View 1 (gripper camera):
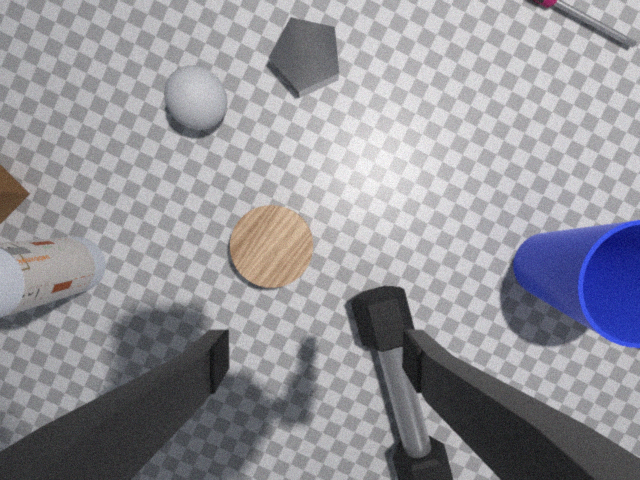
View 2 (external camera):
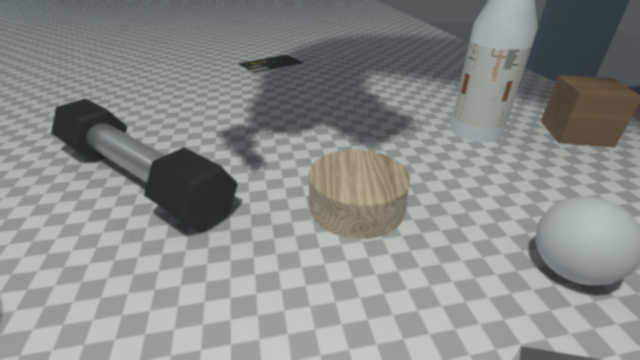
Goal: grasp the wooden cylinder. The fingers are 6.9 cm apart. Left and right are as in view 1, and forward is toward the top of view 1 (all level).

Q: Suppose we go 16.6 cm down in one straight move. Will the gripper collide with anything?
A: Yes
